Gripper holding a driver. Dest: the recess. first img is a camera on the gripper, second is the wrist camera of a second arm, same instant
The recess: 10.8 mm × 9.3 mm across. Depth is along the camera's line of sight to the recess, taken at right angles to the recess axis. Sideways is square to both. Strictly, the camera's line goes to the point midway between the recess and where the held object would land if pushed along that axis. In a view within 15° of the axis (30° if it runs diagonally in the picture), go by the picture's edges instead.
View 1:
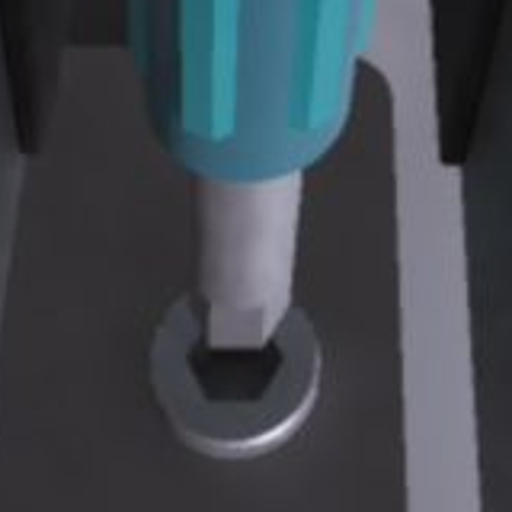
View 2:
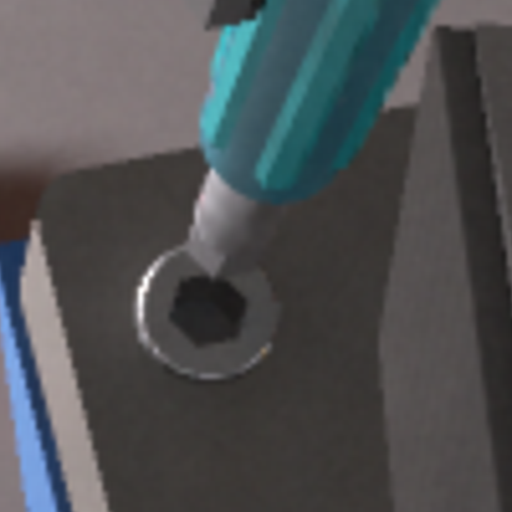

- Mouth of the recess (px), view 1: (235, 357)
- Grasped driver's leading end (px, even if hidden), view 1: (237, 306)
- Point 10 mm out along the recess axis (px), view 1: (237, 316)
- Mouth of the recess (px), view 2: (209, 309)
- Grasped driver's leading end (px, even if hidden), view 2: (223, 244)
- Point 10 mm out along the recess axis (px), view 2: (220, 286)
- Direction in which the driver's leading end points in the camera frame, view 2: [-0.13, 0.26, 0.96]
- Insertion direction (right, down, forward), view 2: [-0.13, 0.26, 0.96]
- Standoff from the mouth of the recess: 18.3 mm
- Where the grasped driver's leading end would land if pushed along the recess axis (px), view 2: (203, 289)
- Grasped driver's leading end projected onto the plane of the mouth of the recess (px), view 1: (234, 383)

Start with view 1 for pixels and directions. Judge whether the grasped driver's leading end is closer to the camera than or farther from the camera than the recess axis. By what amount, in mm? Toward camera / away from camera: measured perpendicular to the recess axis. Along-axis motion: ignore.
2.8 mm closer

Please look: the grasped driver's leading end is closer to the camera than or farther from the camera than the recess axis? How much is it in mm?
2.8 mm closer

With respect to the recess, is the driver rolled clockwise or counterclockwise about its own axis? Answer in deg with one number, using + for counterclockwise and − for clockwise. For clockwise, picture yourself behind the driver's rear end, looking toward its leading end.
0

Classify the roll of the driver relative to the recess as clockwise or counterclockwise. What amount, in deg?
0°
